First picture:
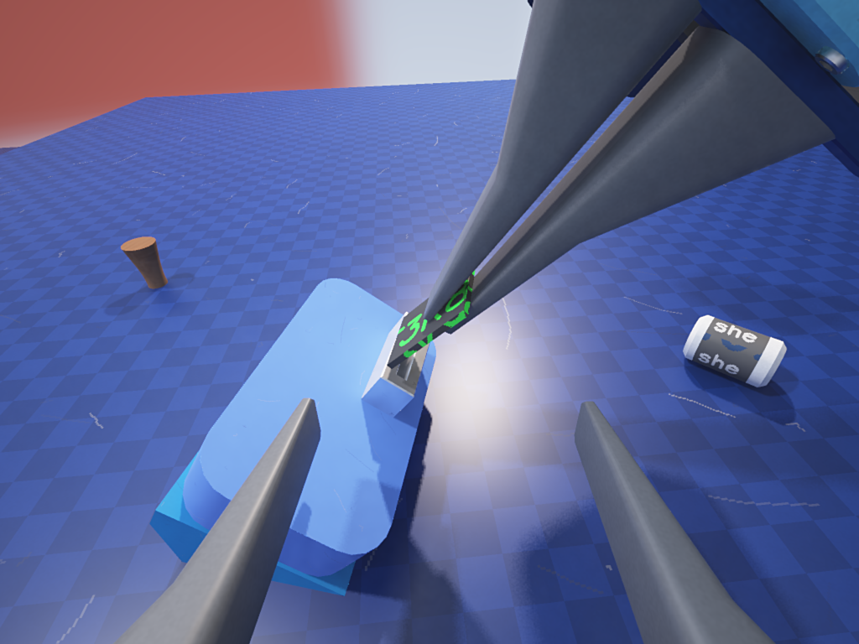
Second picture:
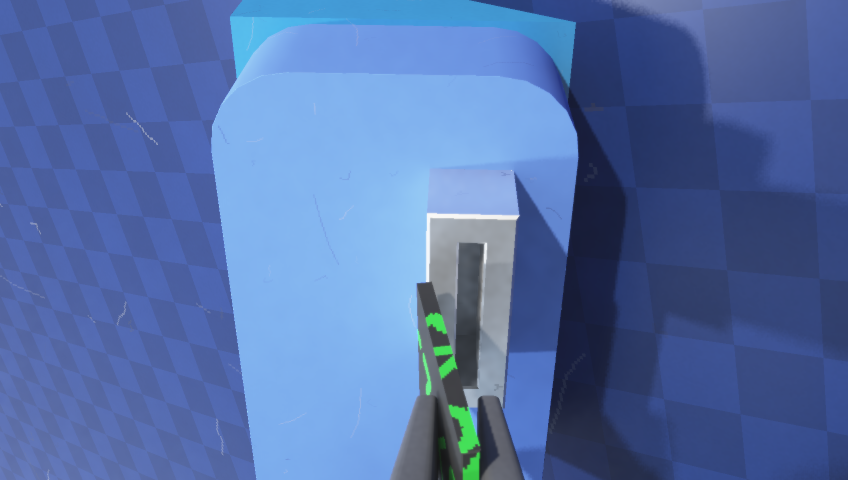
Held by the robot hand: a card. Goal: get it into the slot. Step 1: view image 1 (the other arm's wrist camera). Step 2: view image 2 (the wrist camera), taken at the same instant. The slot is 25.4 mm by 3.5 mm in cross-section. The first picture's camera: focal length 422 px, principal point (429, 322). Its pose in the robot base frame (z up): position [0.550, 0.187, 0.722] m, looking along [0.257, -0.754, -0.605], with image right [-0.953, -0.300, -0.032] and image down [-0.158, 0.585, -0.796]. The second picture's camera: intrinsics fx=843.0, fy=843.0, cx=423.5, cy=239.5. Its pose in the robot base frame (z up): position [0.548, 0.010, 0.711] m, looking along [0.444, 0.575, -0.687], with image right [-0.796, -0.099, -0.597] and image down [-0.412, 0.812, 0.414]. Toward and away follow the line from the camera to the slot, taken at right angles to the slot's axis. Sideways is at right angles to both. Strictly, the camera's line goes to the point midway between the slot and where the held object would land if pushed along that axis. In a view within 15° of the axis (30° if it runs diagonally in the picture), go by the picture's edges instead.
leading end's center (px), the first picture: (397, 341)
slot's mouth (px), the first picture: (410, 350)
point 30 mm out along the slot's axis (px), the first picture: (462, 292)
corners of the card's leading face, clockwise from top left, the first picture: (403, 317), (407, 321), (391, 369), (386, 365)
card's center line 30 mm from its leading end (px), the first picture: (464, 291)
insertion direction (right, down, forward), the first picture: [-0.53, 0.60, 0.59]
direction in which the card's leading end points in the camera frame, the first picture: [-0.68, 0.50, 0.54]
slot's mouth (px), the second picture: (468, 319)
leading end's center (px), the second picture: (425, 351)
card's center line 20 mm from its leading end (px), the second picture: (450, 453)
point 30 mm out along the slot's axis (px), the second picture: (471, 479)
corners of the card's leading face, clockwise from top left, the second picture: (416, 282), (431, 280), (433, 414), (419, 416)
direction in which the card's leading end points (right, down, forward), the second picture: [-0.15, -0.51, 0.85]
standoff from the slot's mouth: 3.3 mm
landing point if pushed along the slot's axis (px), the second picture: (426, 337)
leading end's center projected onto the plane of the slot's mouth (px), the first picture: (392, 347)
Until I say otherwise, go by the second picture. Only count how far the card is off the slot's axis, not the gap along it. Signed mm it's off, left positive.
6.1 mm
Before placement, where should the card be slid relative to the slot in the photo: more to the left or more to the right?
It should be slid more to the right.
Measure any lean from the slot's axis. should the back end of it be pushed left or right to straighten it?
left
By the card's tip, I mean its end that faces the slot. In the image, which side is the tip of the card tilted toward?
Left
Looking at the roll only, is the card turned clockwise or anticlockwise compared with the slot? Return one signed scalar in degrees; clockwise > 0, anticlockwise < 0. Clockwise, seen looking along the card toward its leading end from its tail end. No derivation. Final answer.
-1.4
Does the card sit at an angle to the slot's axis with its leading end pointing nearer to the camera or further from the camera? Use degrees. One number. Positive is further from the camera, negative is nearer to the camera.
0.6
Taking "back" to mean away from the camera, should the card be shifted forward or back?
forward
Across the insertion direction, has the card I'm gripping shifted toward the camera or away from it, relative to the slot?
It has shifted away from the camera.
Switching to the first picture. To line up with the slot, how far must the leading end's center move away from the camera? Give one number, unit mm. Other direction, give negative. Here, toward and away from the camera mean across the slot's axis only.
4.8
